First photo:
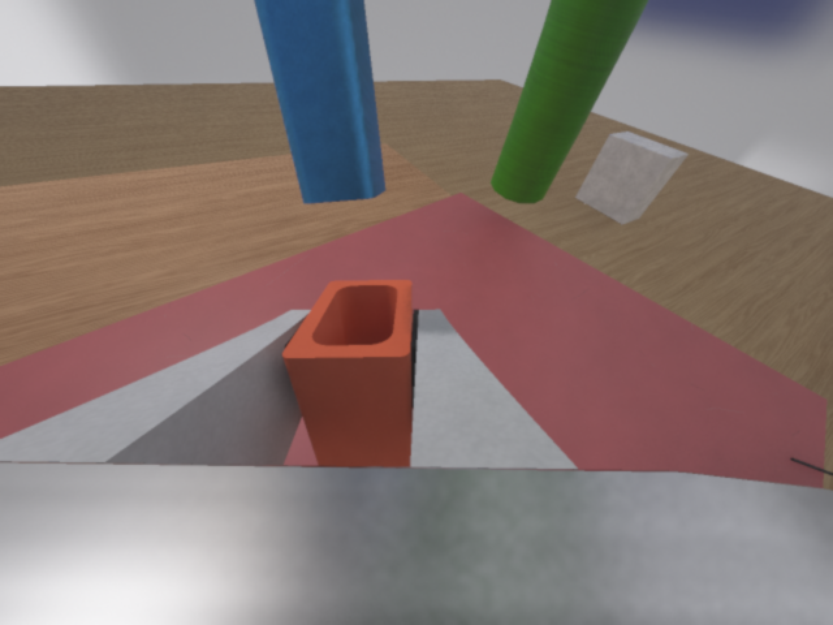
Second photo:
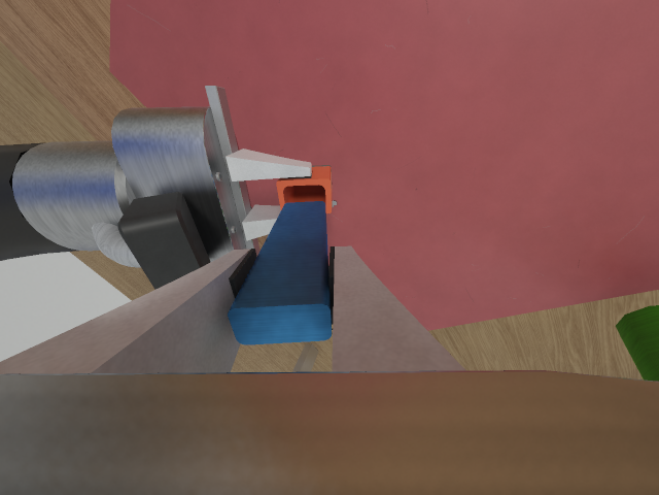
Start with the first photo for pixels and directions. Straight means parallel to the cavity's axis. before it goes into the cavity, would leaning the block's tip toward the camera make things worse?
yes

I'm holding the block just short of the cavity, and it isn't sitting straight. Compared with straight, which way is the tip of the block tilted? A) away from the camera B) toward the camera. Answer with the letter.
B

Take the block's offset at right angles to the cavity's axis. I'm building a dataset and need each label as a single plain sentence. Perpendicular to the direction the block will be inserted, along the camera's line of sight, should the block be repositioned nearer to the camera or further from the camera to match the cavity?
It should be repositioned nearer to the camera.

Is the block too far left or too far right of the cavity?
right

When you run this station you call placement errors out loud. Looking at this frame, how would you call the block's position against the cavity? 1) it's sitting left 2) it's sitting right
2

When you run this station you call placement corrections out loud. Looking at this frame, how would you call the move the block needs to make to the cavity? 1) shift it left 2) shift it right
1

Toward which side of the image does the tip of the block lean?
Right
